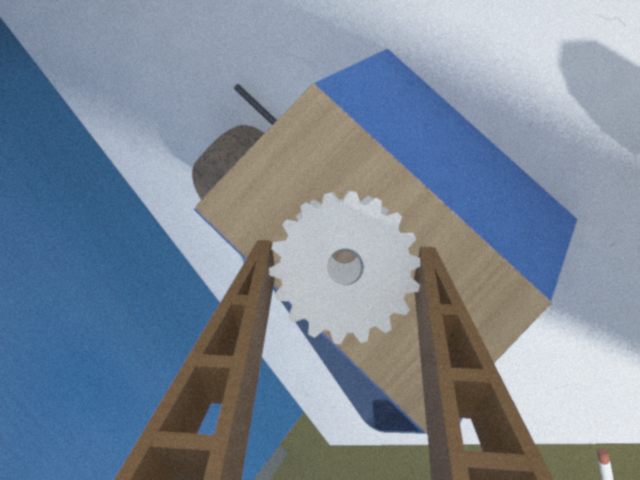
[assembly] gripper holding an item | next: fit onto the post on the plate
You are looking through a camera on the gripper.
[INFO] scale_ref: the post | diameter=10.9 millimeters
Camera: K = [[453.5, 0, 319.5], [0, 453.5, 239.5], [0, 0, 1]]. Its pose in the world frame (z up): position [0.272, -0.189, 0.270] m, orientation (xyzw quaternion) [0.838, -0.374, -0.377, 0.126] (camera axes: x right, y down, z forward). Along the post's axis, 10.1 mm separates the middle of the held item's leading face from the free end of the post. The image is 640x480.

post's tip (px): (344, 247)
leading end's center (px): (343, 267)
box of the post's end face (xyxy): [330, 233, 358, 261]
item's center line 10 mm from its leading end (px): (345, 267)
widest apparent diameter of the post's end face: 29 px
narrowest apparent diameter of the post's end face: 28 px
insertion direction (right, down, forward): [0.05, 0.05, 1.00]
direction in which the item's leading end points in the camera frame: [0.01, 0.08, 1.00]
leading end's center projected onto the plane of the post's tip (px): (343, 267)
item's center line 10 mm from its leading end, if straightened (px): (343, 268)
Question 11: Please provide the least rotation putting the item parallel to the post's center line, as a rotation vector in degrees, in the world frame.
[0, -4, 0]
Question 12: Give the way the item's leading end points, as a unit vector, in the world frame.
[-0.77, 0.01, -0.64]
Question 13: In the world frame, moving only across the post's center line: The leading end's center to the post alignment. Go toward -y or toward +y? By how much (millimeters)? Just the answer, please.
4.9 mm +y
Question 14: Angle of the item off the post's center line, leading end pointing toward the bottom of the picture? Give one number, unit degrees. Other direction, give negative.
+2
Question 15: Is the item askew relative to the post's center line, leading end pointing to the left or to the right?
left
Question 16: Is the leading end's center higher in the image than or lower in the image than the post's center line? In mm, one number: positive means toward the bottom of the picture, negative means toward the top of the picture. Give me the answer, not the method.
+7.5
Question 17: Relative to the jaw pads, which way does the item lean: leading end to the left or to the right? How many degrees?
3° left
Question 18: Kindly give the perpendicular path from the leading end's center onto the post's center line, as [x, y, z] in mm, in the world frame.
[3.9, 4.9, -4.1]
